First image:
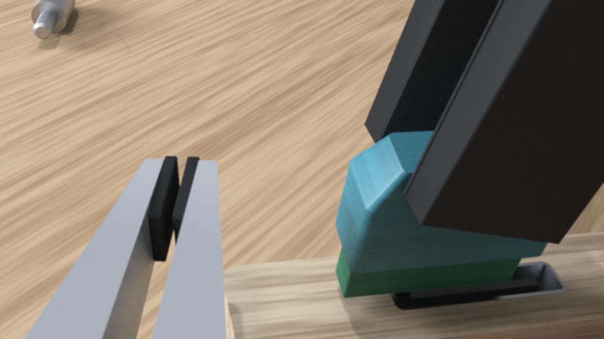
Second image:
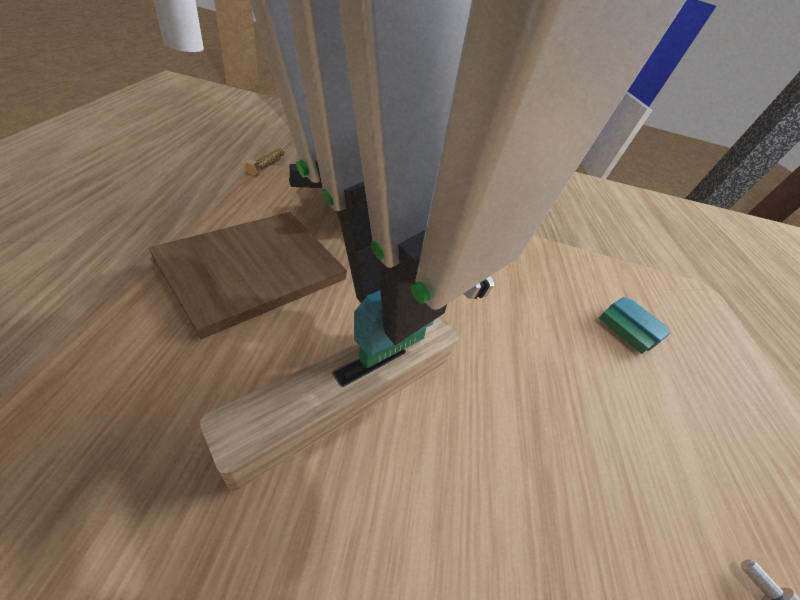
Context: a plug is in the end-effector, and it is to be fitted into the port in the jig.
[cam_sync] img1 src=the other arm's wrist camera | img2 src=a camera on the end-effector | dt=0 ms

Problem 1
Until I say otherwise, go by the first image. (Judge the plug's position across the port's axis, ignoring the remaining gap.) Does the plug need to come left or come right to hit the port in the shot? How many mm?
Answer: Right, 8.9 mm
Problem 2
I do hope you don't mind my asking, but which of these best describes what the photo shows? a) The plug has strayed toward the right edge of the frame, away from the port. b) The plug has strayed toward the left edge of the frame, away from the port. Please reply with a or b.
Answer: b
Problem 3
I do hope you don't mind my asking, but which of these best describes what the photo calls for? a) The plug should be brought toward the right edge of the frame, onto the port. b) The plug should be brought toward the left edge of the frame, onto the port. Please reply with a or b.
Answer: a
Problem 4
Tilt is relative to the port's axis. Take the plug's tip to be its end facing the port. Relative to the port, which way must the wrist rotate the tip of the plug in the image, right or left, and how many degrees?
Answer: Right, 5 degrees
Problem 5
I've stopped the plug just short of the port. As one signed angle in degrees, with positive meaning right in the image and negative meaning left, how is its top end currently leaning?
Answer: 5°
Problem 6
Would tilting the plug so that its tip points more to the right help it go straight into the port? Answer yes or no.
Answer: yes
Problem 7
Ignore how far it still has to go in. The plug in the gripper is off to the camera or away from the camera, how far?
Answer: To the camera, 5.1 mm.
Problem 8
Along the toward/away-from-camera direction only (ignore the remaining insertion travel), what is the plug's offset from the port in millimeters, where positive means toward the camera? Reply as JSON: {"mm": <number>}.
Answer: {"mm": 5.1}
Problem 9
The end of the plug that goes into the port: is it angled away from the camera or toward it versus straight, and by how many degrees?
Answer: Away from the camera, 8°
